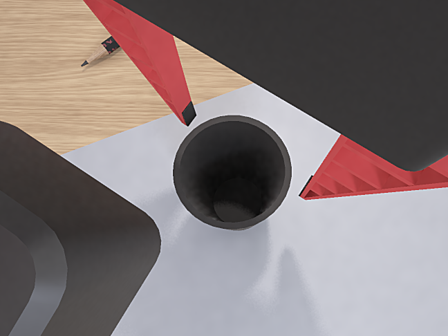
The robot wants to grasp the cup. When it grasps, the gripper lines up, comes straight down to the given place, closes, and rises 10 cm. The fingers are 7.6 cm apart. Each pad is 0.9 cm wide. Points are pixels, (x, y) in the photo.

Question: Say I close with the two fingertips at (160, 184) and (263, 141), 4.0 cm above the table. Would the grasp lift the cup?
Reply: No.
